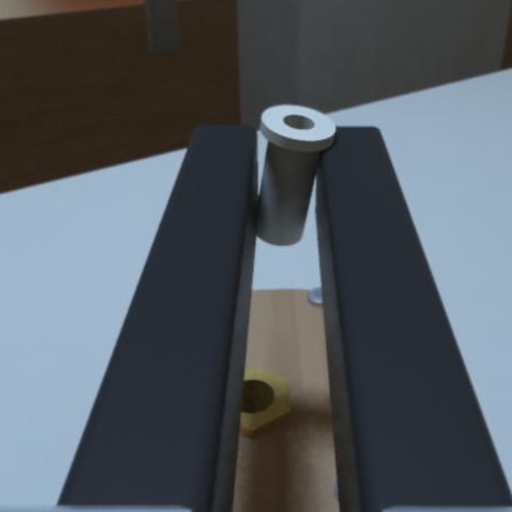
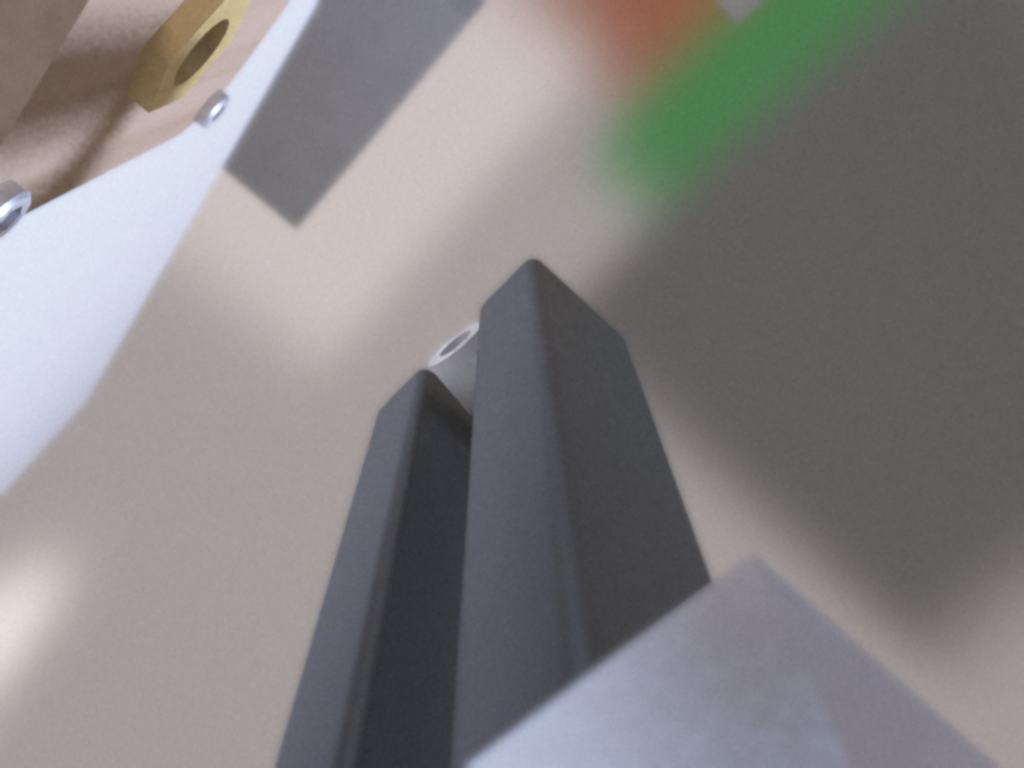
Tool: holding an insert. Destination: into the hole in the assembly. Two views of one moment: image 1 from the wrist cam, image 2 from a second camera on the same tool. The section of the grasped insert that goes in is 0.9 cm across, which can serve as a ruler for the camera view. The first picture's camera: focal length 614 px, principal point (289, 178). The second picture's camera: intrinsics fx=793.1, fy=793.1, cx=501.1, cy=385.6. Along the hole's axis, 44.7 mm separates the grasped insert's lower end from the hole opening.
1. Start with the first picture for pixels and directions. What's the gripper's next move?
Tilt the insert's back end 9° to the left and 6° further from the camera, pivoting on its tip. Shift the insert 5.6 mm to the left and 4.4 mm further from the camera. Then slide it straight in.
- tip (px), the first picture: (278, 230)
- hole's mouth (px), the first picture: (252, 395)
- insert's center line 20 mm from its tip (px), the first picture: (296, 133)
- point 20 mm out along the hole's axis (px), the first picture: (250, 323)
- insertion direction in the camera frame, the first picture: [-0.01, 0.90, 0.44]
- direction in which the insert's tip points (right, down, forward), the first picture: [-0.16, 0.84, 0.52]
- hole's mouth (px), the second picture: (201, 52)
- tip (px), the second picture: (454, 343)
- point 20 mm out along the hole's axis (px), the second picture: (338, 172)
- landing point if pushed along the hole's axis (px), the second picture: (160, 95)
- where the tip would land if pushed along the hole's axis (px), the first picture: (278, 410)
